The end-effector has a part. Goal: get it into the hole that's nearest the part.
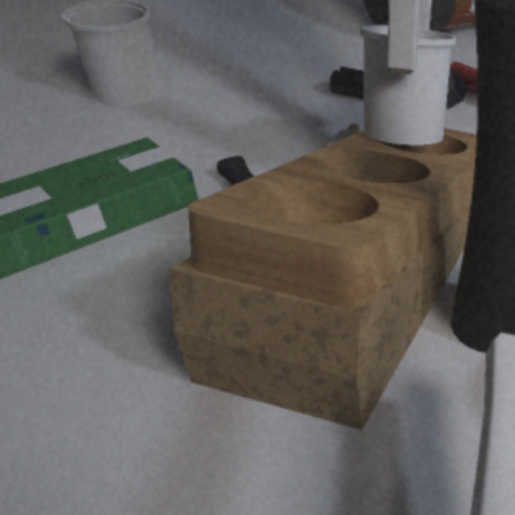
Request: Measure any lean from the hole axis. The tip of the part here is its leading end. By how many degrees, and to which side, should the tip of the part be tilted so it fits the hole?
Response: 2° to the left

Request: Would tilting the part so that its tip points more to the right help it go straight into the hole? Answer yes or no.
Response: no

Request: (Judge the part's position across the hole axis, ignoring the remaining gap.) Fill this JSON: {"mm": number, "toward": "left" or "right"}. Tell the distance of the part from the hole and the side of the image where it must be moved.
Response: {"mm": 7, "toward": "right"}
